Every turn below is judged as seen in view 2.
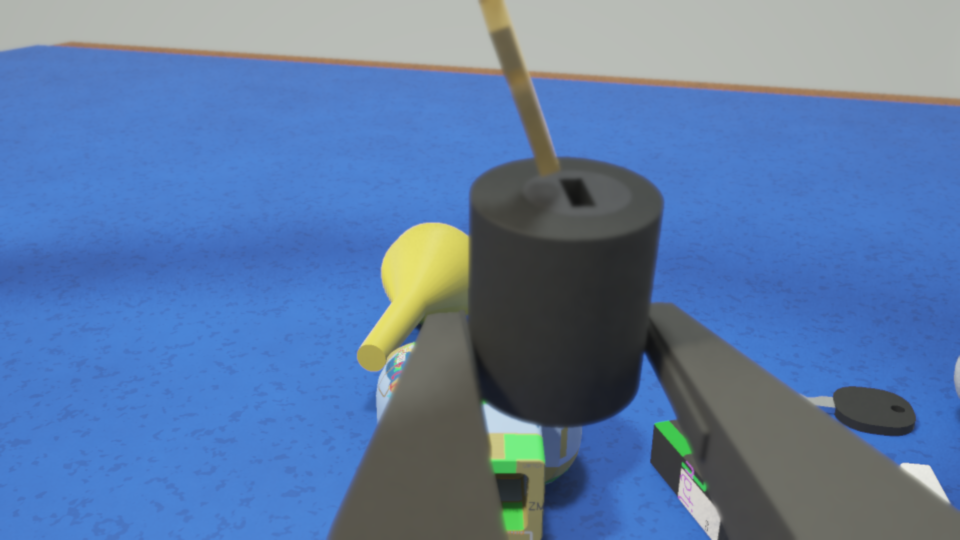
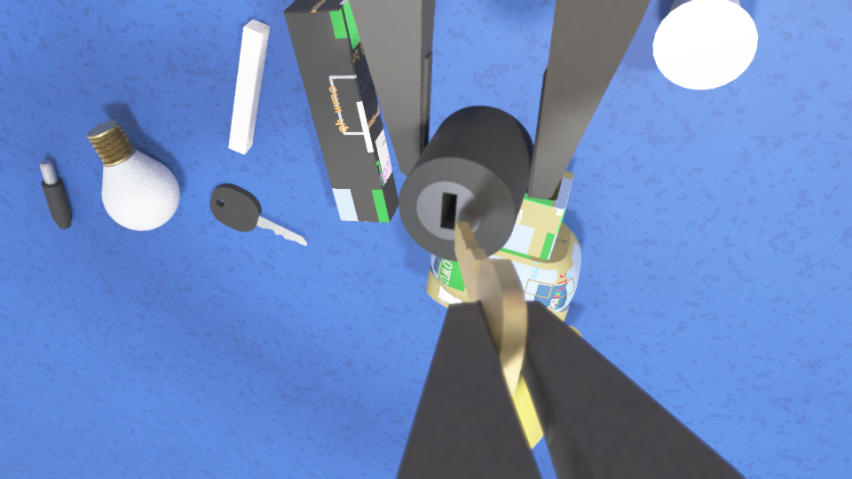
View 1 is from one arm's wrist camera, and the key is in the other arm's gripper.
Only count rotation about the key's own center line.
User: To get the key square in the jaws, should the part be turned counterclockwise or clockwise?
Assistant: Counterclockwise
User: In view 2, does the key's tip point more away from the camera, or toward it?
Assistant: Away
